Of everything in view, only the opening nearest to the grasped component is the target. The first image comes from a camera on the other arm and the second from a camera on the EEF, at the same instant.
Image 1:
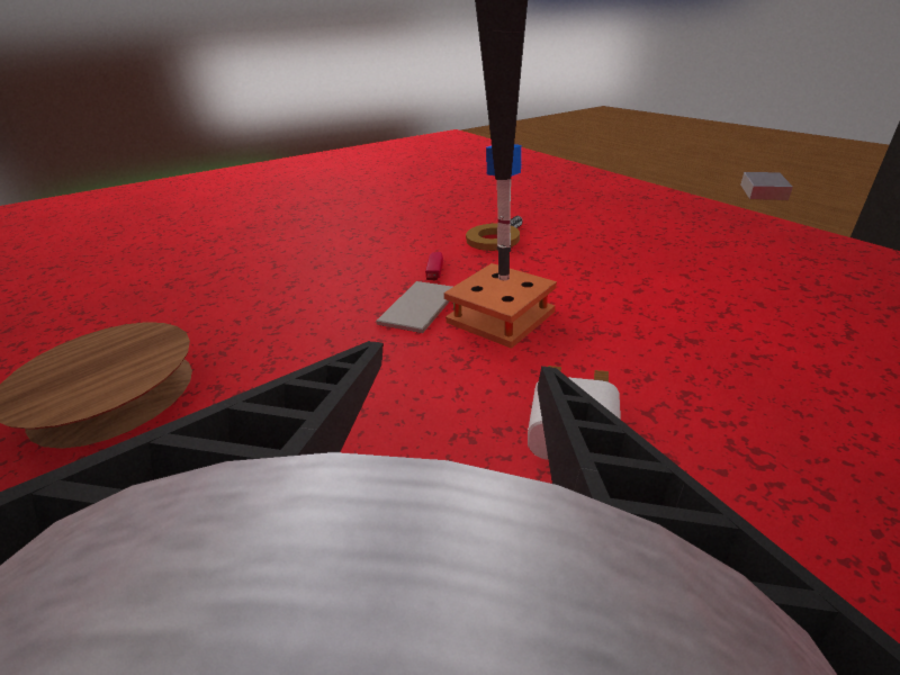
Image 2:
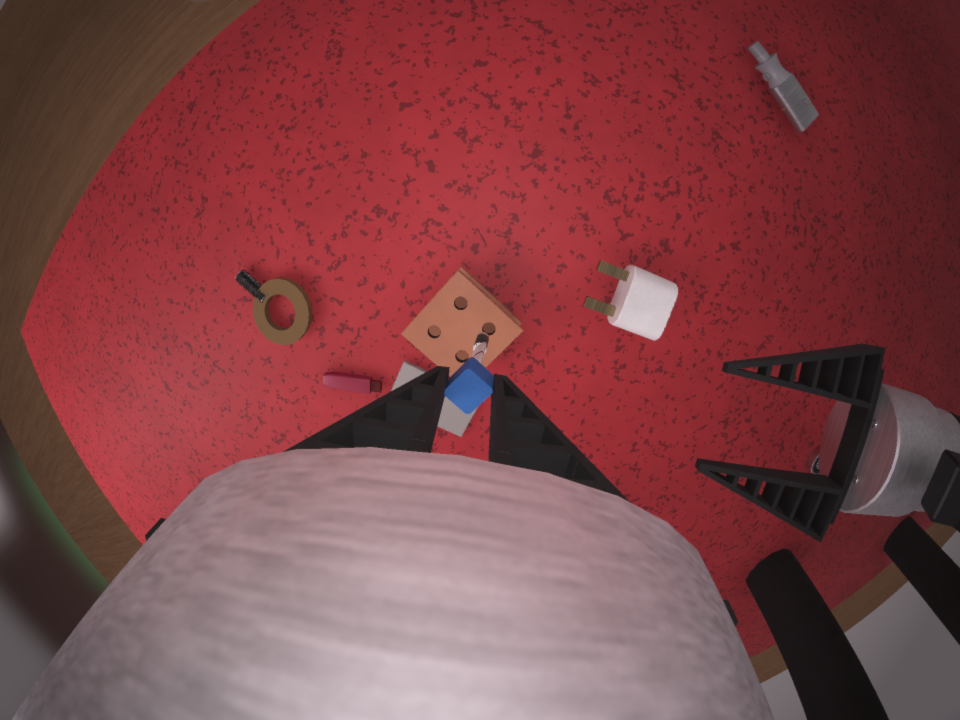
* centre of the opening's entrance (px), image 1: (507, 298)
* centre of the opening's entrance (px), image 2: (488, 329)
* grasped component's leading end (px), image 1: (504, 278)

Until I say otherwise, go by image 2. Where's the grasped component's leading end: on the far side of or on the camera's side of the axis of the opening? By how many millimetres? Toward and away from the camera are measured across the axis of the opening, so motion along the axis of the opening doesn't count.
far side, 1.9 mm

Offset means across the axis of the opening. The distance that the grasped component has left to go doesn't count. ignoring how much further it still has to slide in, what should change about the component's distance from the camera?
make it closer
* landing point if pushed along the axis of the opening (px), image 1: (504, 296)
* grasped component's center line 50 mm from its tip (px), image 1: (503, 188)
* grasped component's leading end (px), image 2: (482, 337)

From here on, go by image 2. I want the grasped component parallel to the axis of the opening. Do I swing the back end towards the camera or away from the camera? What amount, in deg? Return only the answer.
0°

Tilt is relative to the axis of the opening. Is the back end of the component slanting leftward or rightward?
It slants leftward.

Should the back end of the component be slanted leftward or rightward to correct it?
It should be slanted rightward.
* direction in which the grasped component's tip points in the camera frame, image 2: [0.10, -0.32, 0.94]
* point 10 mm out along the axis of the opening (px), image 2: (488, 333)
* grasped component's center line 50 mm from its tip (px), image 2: (473, 371)
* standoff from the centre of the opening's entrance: 11.7 mm
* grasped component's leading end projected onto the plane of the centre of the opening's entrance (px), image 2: (483, 331)
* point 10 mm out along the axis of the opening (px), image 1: (507, 283)
